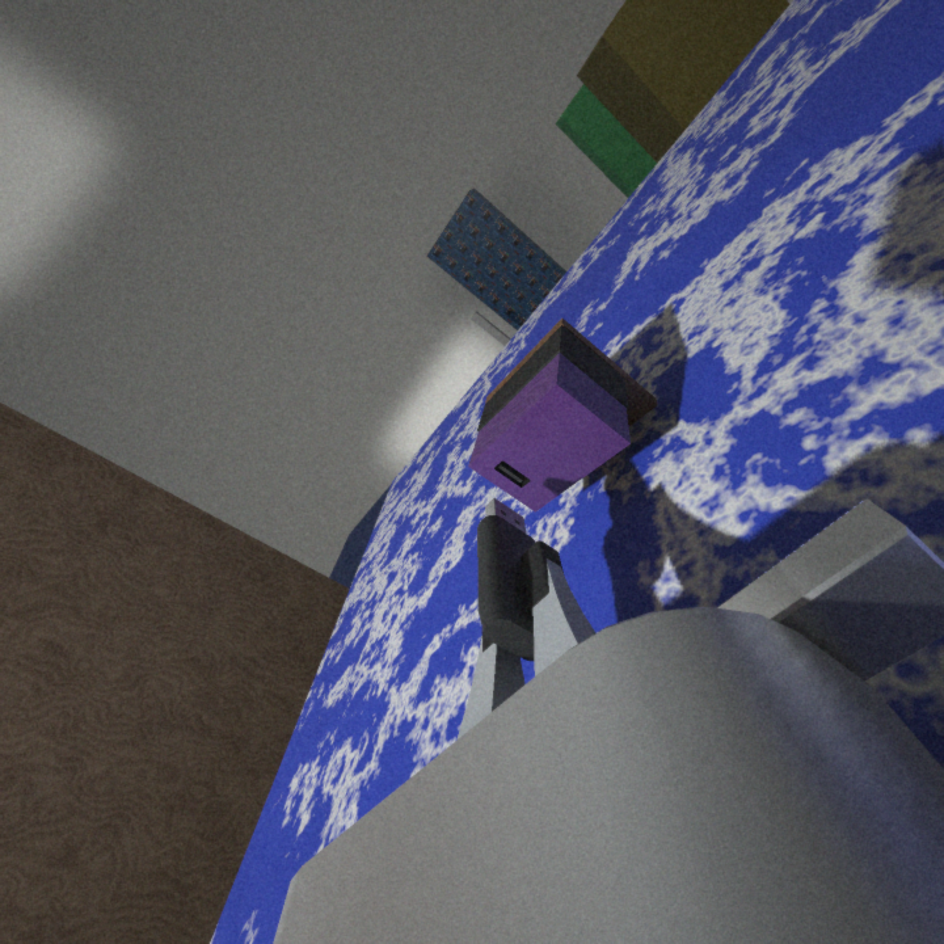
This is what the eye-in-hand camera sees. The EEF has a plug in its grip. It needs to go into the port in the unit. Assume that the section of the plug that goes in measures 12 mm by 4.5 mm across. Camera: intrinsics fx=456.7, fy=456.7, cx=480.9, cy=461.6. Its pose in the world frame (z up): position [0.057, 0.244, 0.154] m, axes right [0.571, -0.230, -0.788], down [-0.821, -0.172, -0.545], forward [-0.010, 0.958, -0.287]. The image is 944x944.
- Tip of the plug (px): (504, 512)
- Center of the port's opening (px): (512, 474)
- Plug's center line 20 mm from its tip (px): (508, 553)
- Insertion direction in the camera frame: [0.17, -0.64, 0.75]
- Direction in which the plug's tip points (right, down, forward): [-0.01, -0.46, 0.89]
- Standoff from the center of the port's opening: 18.7 mm
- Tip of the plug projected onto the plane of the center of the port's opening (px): (511, 472)
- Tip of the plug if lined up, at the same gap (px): (505, 514)
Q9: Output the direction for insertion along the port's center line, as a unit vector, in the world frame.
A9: [0.62, 0.79, 0.00]
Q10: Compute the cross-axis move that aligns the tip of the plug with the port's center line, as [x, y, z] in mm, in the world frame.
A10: [-0.6, 0.5, -0.8]
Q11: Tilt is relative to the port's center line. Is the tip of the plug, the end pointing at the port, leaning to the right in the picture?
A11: No
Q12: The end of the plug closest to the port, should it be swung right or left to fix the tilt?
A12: It should be swung right.
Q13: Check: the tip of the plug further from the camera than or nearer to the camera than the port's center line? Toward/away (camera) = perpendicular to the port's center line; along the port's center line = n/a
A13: Nearer
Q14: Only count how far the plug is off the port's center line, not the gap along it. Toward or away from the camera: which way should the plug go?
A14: Away from the camera
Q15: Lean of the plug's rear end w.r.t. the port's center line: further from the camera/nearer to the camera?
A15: Nearer
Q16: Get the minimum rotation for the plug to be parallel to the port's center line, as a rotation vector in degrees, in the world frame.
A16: [0, 0, -17]
